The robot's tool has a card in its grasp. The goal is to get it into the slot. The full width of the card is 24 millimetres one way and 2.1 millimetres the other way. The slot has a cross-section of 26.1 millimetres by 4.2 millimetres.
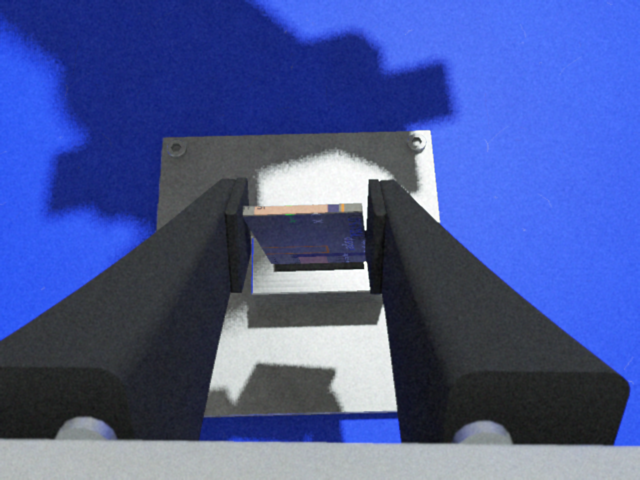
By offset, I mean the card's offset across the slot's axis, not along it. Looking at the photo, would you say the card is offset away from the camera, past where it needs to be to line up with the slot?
No
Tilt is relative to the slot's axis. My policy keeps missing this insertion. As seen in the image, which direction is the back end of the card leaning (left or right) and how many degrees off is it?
Left, 6 degrees
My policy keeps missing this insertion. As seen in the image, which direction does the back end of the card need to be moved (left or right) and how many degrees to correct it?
Right, 6 degrees
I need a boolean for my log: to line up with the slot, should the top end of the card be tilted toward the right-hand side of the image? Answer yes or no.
yes
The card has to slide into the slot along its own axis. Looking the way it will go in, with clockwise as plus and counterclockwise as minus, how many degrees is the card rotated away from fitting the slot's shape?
+2°
